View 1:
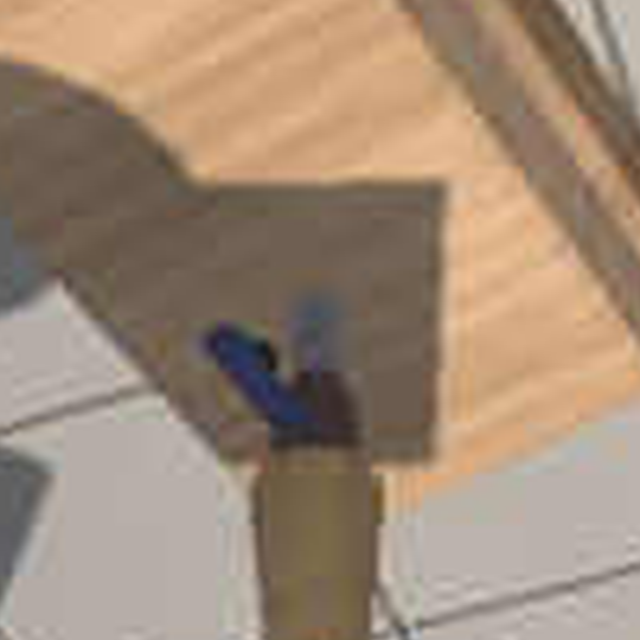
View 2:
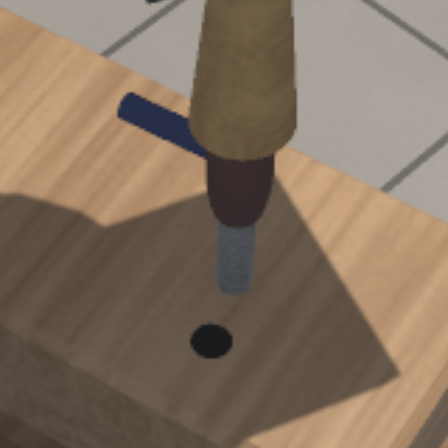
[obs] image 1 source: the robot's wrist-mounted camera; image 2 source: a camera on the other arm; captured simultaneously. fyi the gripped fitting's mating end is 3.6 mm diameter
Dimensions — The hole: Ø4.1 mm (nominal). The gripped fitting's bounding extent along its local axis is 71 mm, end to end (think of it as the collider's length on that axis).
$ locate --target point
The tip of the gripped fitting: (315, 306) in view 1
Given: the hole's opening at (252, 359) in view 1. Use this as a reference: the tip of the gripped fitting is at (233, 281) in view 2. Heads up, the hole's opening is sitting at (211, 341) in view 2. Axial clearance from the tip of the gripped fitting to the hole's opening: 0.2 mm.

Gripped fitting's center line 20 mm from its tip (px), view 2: (241, 139)
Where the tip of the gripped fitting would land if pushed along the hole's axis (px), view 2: (233, 282)
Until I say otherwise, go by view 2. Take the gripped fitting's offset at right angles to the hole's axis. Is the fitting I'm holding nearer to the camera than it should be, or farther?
It's farther than it should be.
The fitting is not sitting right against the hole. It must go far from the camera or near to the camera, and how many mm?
Near to the camera, by 7.0 mm.
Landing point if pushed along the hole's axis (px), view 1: (315, 305)
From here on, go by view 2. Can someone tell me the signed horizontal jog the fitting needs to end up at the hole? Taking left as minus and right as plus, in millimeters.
-1.7 mm
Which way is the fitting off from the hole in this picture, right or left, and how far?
Right, 1.7 mm
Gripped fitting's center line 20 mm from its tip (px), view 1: (316, 474)
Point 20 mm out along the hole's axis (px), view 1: (247, 535)
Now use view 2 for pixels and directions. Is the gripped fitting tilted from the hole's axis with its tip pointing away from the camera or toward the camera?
Toward
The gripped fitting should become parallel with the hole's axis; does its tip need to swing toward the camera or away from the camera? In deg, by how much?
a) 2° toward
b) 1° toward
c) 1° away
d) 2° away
d
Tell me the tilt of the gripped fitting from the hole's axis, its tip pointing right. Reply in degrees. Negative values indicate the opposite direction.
1
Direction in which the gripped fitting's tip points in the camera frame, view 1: [-0.01, -0.63, 0.77]
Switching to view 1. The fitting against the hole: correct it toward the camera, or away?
away
